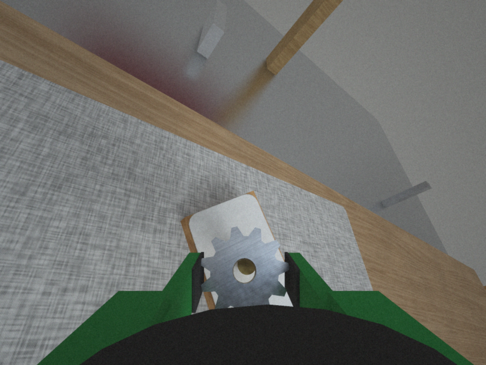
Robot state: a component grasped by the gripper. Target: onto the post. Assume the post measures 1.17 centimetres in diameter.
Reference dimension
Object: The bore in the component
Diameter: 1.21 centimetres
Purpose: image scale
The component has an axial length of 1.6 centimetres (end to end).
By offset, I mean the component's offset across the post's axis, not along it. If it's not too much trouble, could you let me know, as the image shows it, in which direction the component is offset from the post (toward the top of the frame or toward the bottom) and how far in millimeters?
Toward the bottom of the frame, 3.6 mm
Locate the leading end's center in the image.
[244, 271]
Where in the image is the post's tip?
[246, 264]
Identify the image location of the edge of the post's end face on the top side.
[246, 254]
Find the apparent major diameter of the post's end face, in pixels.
20
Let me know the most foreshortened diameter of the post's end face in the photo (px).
19
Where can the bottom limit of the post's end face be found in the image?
[247, 274]
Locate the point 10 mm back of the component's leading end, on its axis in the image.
[244, 270]
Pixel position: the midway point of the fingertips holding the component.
[244, 269]
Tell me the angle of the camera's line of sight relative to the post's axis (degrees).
2
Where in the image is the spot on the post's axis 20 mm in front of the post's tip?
[247, 264]
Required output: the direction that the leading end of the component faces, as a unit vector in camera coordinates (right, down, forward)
[0.01, 0.35, 0.94]
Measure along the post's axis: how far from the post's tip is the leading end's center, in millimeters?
Unclear when looking along the axis: roughly 1 to 18 mm. A look from the side would settle it.
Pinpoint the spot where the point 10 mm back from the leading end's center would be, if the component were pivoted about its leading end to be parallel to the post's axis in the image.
[244, 271]
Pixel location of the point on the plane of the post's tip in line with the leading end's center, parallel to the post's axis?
[243, 270]
